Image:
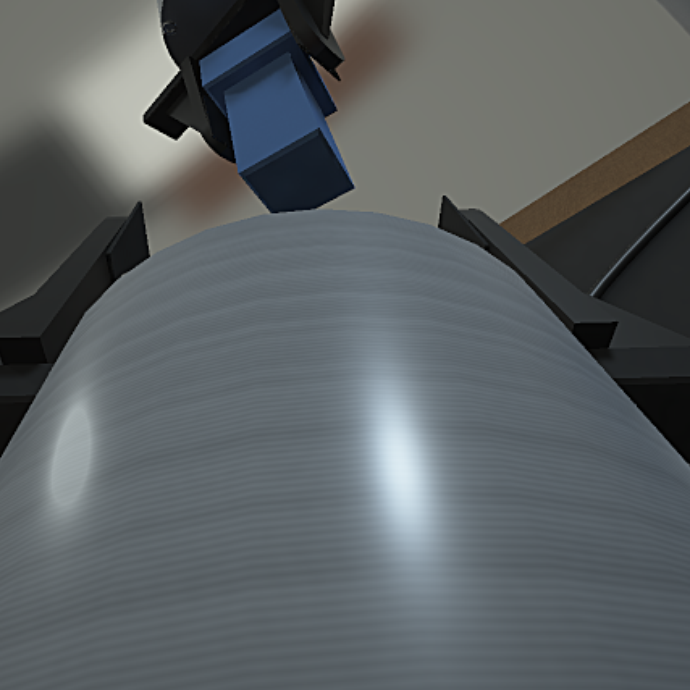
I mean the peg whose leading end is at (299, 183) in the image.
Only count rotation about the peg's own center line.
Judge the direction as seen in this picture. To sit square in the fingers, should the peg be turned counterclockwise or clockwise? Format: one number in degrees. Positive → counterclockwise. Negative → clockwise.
17
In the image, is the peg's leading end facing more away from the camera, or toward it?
Toward
